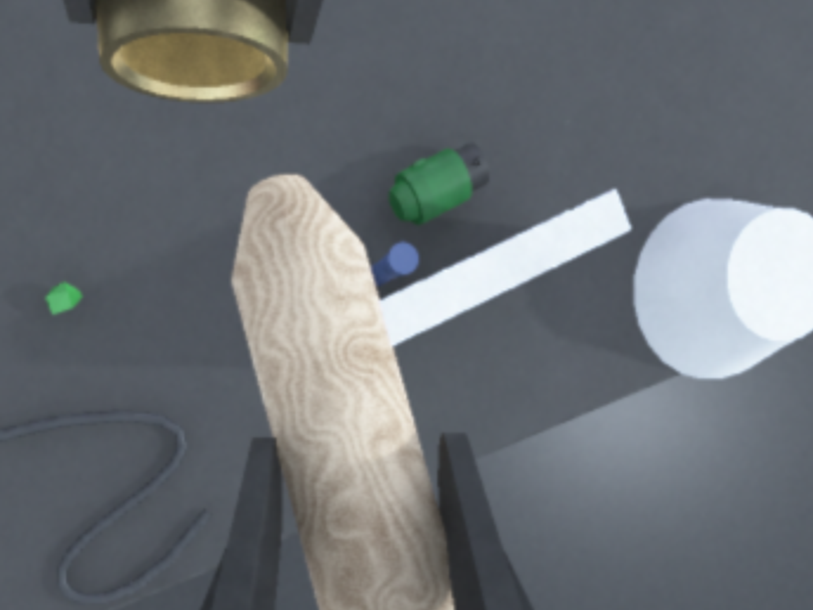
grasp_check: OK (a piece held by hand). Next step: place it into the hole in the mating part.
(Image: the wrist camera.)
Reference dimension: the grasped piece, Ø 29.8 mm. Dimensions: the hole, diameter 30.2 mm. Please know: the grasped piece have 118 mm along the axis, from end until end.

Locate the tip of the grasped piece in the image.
(277, 191)

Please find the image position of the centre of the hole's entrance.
(195, 69)

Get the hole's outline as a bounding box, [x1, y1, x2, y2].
[122, 37, 266, 95]

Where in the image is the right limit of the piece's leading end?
(307, 185)

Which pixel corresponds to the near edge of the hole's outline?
(190, 37)

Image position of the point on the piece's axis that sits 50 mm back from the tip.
(337, 406)

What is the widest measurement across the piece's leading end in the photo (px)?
61 px

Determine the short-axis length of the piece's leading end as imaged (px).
30 px

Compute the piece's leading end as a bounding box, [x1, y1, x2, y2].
[247, 174, 307, 207]

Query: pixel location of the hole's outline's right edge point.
(267, 71)

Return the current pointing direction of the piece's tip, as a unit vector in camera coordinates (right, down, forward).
[-0.26, -0.96, 0.10]

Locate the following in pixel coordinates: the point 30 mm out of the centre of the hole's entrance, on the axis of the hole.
(202, 215)

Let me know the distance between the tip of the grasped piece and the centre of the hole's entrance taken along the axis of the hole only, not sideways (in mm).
24.4 mm

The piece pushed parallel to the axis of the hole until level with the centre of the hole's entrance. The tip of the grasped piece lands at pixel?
(273, 75)

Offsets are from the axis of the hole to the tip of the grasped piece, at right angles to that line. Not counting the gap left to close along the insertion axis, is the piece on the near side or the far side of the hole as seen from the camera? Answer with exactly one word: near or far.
far

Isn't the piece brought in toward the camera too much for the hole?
No

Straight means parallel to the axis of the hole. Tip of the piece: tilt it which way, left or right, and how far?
12° to the right

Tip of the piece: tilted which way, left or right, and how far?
12° to the left

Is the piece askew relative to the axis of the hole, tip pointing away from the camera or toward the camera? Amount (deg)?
Away, 14 degrees

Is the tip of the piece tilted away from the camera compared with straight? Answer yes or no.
yes
